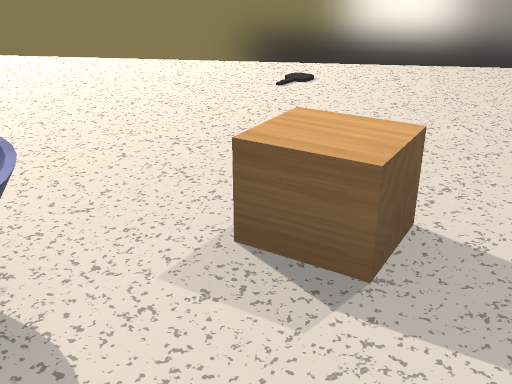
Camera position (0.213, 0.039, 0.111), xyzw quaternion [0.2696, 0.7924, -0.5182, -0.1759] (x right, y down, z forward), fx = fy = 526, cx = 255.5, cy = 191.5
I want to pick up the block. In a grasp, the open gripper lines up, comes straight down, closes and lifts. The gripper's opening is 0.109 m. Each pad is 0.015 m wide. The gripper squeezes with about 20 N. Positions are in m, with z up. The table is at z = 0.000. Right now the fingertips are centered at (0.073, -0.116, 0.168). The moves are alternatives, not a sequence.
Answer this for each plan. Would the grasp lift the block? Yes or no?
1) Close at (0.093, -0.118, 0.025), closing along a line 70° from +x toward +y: No
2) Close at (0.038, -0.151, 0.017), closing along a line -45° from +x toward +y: No
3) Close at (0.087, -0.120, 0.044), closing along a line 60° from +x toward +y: No
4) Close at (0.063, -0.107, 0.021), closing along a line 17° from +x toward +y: Yes
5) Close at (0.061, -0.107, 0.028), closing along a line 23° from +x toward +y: Yes
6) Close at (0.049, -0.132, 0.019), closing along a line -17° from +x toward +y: No
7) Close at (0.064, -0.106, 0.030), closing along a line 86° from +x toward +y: Yes
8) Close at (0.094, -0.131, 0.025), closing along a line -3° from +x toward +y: No
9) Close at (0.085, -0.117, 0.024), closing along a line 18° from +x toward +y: Yes
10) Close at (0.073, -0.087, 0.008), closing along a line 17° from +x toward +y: Yes
